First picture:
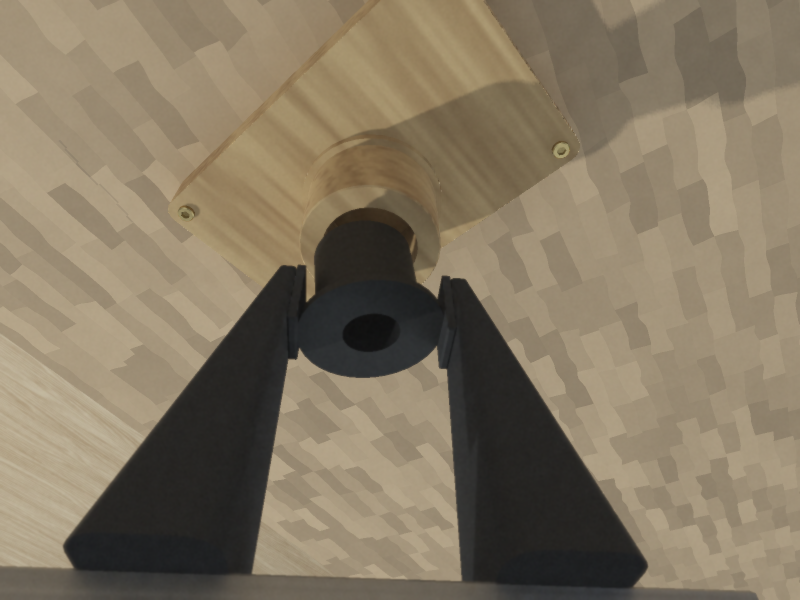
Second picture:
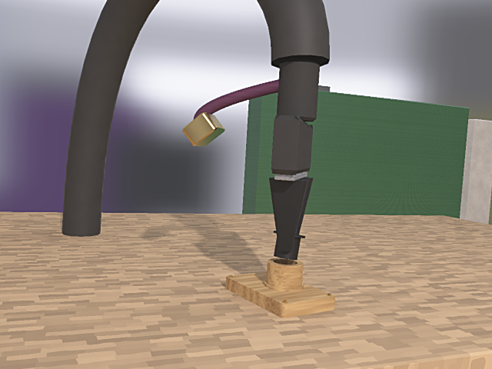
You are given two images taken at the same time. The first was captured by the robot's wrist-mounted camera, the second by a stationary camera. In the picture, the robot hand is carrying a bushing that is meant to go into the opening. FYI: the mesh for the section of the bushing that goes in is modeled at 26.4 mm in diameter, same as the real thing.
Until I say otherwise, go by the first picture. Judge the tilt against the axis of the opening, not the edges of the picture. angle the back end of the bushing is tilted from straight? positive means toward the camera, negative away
-5°
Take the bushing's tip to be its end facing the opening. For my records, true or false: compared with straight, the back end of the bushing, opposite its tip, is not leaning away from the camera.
False
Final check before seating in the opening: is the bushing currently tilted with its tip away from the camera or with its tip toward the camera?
It is tilted with its tip 5° toward the camera.
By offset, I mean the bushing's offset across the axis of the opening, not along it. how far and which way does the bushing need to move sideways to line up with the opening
1.9 mm right
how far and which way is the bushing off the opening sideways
1.9 mm left
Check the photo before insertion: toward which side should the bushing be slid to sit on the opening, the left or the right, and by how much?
The right, 1.9 mm
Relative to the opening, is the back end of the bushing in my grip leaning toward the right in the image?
Yes
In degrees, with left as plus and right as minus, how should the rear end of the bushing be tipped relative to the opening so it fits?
+7°
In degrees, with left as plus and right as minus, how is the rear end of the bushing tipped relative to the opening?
-7°
